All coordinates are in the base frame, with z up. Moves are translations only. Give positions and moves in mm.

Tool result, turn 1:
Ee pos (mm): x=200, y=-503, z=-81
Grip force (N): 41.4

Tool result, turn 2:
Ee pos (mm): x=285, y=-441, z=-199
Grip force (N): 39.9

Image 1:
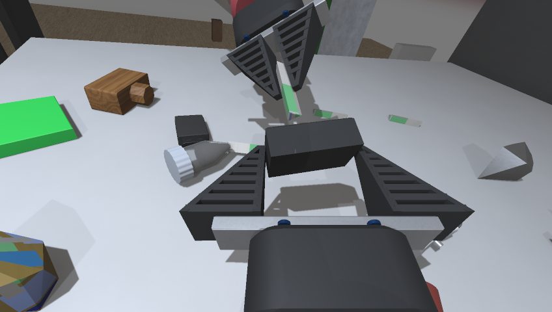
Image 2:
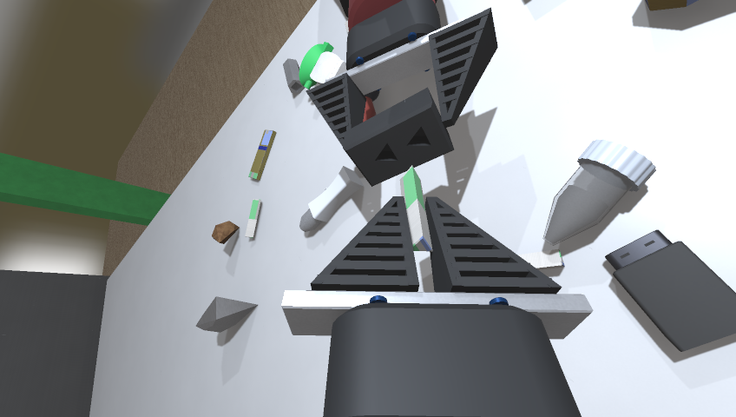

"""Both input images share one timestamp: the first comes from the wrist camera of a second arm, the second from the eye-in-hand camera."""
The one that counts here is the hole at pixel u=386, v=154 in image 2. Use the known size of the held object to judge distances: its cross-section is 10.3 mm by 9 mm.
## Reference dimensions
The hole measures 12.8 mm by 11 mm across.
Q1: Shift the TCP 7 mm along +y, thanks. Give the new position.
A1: x=285, y=-434, z=-199
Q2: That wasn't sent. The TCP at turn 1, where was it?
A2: x=200, y=-503, z=-81
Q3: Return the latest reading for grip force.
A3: 39.9 N
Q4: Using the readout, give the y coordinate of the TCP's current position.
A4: -441 mm
